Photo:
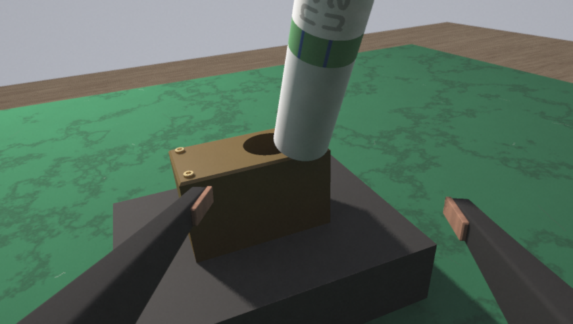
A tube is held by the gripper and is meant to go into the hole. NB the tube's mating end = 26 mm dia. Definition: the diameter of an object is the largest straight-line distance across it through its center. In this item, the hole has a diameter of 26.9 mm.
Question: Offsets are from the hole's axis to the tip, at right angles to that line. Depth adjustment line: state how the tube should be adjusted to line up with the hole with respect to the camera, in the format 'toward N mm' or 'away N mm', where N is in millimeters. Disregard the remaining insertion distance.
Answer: away 15.8 mm
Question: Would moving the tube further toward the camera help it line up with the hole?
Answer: No
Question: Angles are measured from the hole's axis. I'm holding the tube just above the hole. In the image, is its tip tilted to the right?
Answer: No
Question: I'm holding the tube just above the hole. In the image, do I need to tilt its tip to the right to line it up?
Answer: Yes
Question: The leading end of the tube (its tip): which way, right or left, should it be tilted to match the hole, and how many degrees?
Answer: Right, 9.9°
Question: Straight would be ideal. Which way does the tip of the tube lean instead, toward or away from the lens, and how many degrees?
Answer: Away from the lens, 20.2°
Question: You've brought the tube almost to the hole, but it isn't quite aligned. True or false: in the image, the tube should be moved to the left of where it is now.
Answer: True
